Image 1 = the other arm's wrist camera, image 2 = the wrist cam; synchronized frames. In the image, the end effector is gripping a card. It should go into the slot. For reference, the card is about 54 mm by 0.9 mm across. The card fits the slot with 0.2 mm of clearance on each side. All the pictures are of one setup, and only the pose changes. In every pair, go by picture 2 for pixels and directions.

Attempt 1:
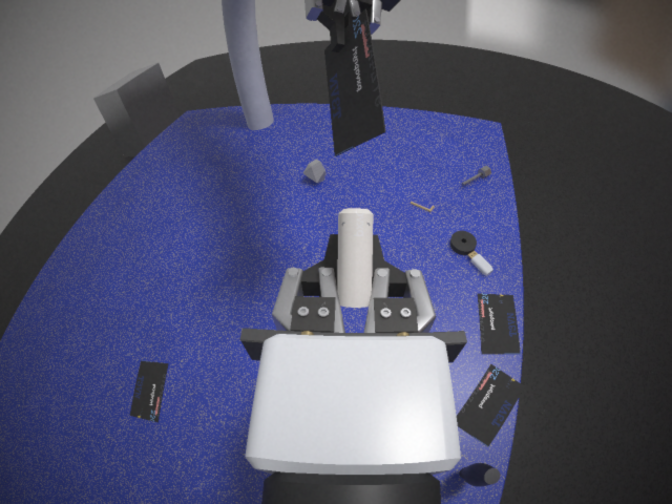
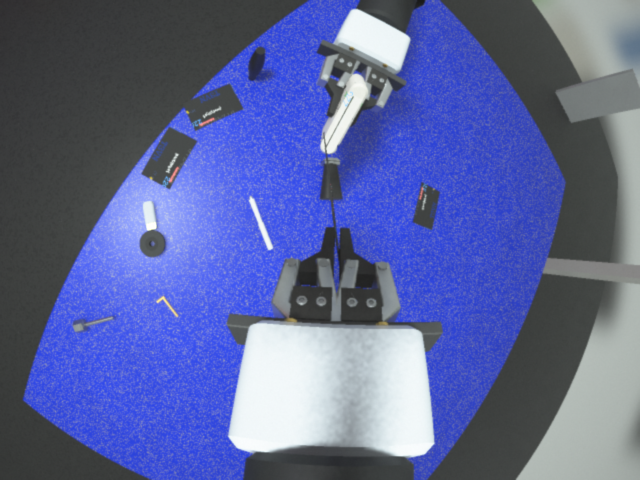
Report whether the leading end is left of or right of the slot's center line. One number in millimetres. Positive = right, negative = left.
-6.8
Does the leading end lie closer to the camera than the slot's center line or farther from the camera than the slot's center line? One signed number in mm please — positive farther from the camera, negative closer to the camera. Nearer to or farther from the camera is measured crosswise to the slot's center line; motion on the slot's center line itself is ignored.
+16.6
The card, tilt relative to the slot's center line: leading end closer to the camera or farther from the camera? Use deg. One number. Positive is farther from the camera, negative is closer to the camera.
-2.1
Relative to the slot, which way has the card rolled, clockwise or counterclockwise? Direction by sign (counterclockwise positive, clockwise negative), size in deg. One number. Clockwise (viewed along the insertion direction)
+31.6
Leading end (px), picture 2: (328, 165)
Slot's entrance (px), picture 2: (338, 123)

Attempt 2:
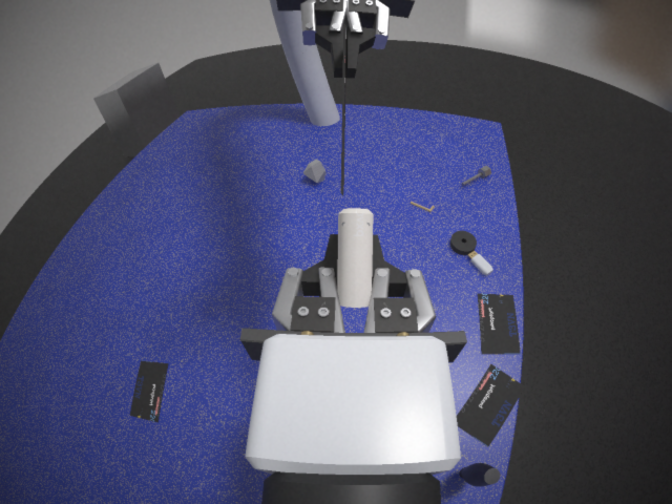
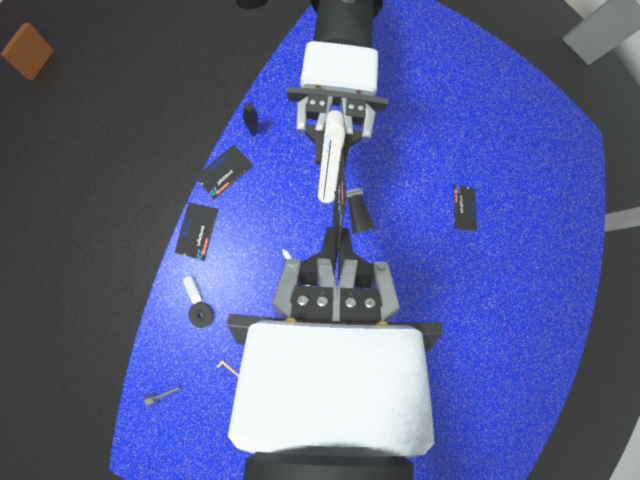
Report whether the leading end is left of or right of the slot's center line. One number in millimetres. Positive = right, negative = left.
+8.4
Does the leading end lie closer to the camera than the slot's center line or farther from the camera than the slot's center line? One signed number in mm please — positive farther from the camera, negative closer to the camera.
+2.5
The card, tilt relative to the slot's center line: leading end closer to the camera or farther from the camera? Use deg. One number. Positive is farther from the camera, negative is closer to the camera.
+5.3
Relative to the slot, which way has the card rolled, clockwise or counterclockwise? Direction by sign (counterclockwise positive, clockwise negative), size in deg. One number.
+0.2
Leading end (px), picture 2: (337, 180)
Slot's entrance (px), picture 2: (327, 171)

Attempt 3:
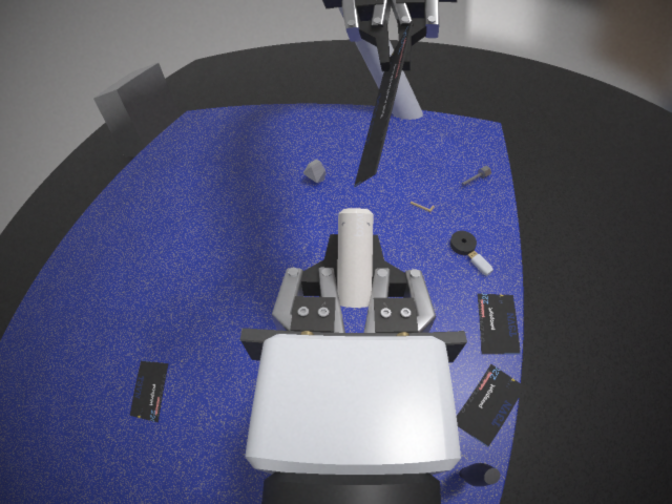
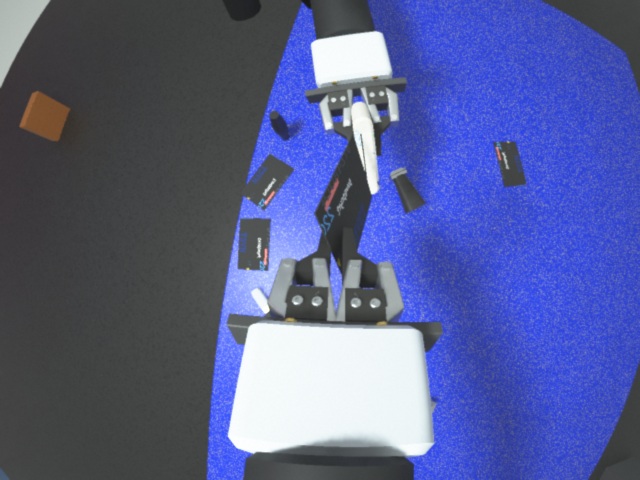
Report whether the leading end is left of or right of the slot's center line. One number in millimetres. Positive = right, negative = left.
-1.7
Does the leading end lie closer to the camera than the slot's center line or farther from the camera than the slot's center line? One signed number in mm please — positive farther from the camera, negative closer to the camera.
-7.2
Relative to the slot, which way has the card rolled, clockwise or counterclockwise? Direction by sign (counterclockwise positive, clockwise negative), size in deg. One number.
+8.3
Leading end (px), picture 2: (363, 166)
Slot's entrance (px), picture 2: (365, 164)
